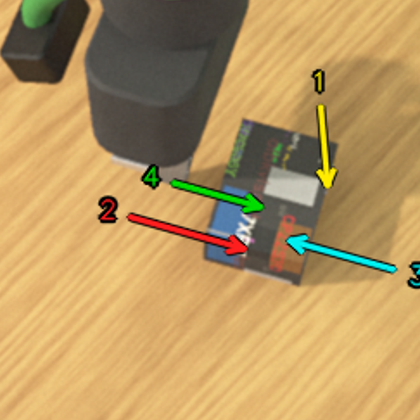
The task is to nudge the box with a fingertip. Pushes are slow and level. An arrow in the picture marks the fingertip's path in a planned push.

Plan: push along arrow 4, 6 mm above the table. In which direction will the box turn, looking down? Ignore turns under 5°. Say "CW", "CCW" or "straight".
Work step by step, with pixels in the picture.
The push goes from [173, 183] to [260, 206].
In the picture, it goes mostly right.
The center of mass is at [270, 201]. Projected to the push's height, it's at [269, 209].
The push's line passes through the center of mass.
Pushing right, through the center of mass, slides it with almost no turn.
Answer: straight
